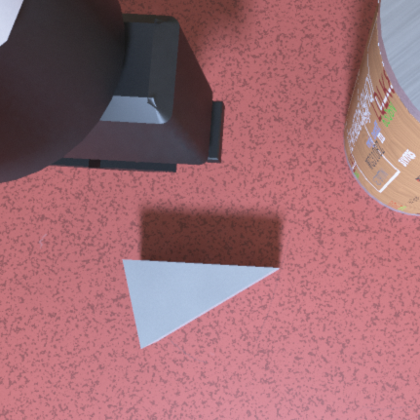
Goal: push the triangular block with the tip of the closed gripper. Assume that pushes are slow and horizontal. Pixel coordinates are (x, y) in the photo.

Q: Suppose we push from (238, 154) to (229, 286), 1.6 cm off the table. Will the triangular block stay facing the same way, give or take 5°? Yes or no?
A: No

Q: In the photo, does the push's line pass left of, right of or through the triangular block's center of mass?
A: Right of it

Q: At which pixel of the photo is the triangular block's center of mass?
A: (186, 290)

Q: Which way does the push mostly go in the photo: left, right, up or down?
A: down
